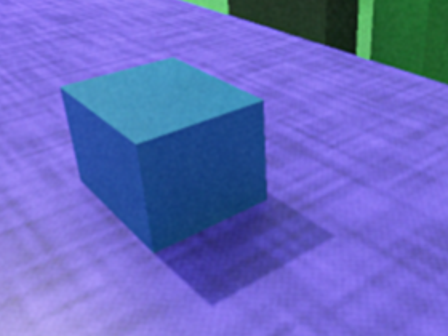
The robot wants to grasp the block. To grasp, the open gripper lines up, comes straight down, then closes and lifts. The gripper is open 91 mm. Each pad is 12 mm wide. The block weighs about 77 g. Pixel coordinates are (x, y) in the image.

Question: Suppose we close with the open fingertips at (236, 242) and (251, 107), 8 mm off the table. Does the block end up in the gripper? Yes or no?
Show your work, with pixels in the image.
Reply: Way in: clear.
The fingers overlap it by 28 mm from their tips.
They meet a corner or a slope.
That's too steep for friction to hold.
Answer: No
